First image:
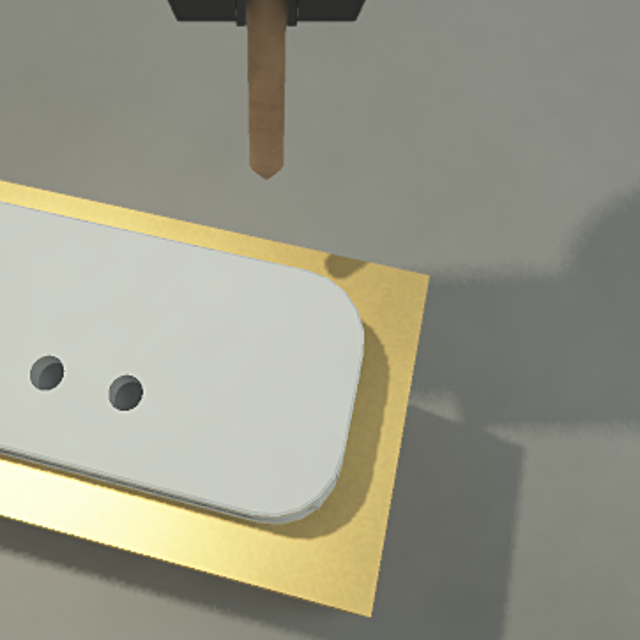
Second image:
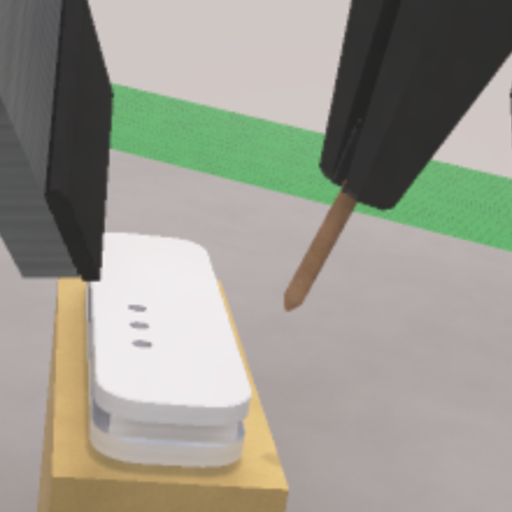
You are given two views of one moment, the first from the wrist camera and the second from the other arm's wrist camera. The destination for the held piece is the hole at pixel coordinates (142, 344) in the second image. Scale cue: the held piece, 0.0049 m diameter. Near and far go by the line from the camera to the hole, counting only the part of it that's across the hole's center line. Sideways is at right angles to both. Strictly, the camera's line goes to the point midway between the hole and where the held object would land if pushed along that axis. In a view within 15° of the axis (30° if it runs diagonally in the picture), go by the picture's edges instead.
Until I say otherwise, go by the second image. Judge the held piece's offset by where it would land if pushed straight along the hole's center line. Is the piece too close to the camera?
Yes.
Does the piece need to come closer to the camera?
No.
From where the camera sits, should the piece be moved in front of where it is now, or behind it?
behind
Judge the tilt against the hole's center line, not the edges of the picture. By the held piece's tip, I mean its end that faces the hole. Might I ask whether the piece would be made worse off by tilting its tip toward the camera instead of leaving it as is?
Yes
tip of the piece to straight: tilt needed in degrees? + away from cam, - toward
+5°
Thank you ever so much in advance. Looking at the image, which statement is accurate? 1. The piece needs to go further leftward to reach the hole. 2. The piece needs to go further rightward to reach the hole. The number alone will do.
1
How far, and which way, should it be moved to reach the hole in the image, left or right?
32.8 mm left
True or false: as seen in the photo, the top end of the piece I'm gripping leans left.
False
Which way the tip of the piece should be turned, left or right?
It should be turned to the right.
